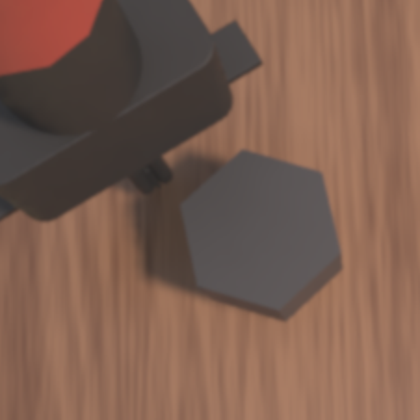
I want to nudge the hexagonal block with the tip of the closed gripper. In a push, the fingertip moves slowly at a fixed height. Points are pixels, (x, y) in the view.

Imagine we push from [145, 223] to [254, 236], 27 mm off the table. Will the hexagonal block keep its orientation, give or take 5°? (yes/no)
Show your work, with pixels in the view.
In the view, it goes mostly right.
The center of mass is at [264, 238].
The push's line passes through the center of mass.
Pushing right, through the center of mass, slides it with almost no turn.
Answer: yes
